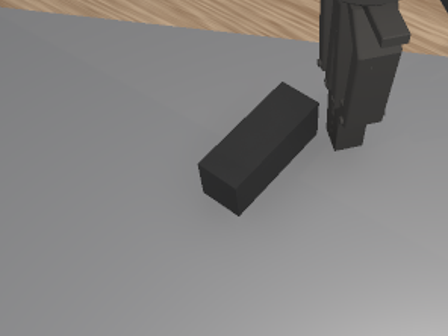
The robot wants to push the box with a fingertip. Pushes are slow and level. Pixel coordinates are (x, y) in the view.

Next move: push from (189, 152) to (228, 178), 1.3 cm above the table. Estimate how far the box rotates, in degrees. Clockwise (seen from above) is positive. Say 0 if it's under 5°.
-28
